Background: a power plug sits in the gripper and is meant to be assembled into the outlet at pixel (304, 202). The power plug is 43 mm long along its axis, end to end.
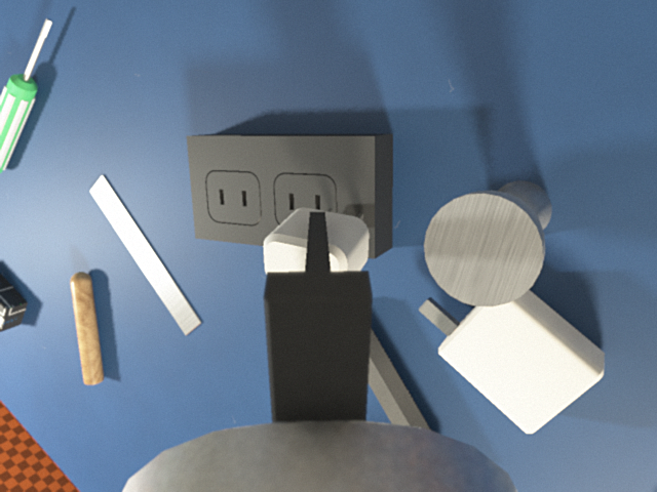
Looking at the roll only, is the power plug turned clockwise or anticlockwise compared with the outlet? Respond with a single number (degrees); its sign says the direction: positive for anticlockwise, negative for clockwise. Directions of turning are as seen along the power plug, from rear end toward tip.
-8
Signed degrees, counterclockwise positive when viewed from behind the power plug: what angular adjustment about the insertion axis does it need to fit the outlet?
+8
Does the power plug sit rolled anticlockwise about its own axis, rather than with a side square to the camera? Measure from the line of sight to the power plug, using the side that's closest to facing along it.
Yes
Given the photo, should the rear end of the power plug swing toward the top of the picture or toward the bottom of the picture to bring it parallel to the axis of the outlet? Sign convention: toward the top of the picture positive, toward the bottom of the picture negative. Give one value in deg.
14
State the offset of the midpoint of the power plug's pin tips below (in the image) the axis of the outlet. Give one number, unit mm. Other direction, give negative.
12
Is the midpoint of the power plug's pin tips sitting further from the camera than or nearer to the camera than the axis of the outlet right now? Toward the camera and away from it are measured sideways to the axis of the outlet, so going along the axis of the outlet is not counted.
Nearer
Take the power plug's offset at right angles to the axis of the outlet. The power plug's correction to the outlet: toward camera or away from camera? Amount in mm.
Away from camera, 17 mm.
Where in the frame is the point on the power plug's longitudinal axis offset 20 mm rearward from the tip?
(327, 239)
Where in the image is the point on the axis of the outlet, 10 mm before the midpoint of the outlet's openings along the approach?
(292, 206)
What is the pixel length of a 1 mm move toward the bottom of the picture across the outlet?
2.4
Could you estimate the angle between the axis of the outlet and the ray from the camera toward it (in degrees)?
32
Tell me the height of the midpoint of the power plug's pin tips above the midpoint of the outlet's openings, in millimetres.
1
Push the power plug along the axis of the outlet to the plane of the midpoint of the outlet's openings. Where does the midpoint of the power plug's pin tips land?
(348, 217)
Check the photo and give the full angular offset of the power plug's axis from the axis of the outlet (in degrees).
14
